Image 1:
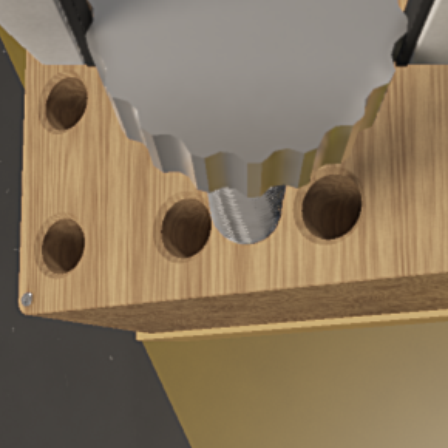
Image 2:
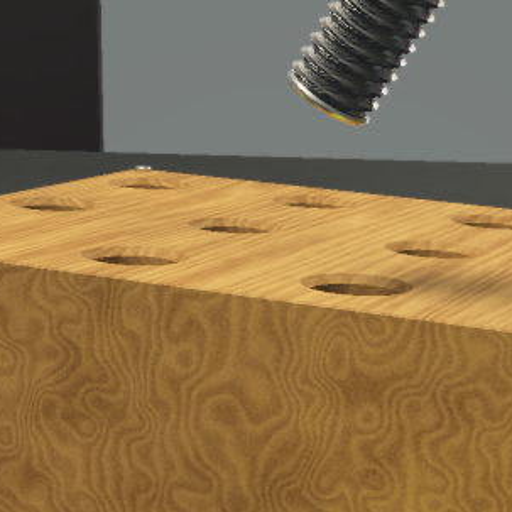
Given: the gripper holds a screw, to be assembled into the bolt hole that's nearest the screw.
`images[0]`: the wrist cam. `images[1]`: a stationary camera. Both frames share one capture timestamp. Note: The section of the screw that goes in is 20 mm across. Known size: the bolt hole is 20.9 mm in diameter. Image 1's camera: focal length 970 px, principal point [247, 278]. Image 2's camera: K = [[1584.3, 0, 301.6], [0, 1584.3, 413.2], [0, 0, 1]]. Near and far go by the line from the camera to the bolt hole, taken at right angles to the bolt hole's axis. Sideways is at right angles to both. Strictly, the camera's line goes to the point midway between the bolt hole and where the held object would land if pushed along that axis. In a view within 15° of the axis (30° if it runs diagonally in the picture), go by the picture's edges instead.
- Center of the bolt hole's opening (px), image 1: [328, 205]
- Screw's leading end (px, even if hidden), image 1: [246, 211]
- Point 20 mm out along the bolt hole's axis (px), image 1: [298, 191]
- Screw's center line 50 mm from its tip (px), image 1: [246, 158]
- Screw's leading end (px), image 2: [325, 100]
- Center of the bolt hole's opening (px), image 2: [356, 284]
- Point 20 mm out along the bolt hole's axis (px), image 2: [361, 193]
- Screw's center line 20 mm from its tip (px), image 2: [377, 18]
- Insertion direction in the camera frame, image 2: [-0.05, 0.96, 0.27]
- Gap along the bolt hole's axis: 39.8 mm
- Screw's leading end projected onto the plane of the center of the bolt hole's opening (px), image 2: [315, 287]
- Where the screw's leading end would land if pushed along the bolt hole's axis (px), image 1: [312, 236]

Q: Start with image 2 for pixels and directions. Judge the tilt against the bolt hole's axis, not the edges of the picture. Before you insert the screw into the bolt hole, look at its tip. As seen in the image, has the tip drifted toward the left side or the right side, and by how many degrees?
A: The left side, 29 degrees

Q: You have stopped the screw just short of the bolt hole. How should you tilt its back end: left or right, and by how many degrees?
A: Left, 29°

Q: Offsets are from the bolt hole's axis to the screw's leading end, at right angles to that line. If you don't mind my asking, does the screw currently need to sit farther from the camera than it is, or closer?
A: farther

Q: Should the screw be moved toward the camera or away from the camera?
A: away from the camera

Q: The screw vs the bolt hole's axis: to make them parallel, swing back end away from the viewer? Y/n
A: Yes

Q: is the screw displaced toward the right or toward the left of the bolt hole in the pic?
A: toward the left
